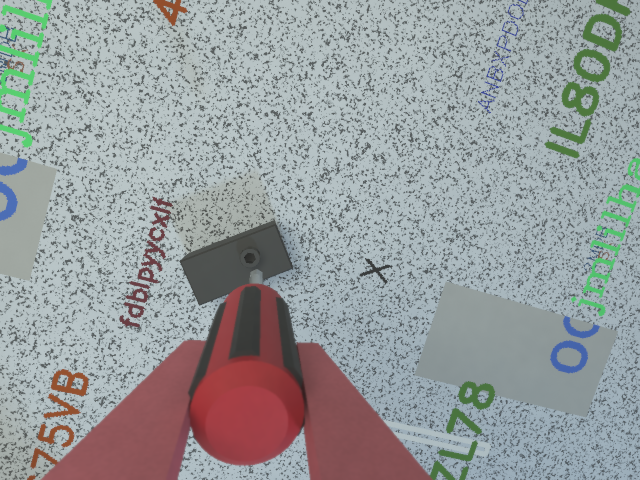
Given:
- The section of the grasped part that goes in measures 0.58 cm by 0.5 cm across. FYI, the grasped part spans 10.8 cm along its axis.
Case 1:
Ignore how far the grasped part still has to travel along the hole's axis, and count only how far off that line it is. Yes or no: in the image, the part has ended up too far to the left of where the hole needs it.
No
